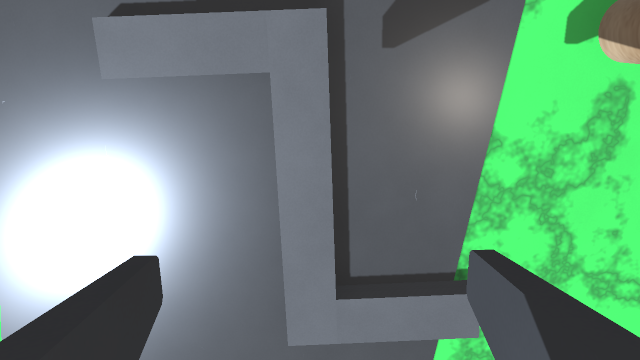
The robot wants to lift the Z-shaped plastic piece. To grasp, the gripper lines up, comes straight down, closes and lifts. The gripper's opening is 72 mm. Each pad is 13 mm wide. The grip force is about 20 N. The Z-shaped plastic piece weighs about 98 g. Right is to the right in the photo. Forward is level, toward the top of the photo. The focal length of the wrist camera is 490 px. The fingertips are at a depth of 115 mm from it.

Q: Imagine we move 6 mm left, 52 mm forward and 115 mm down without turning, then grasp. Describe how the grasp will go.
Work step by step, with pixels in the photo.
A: Open fingertips: [213, 39] and [381, 37]
Their height above the table: 10 mm
Way in: a finger hits the Z-shaped plastic piece at [204, 52].
Answer: A finger hits the Z-shaped plastic piece on the way in.
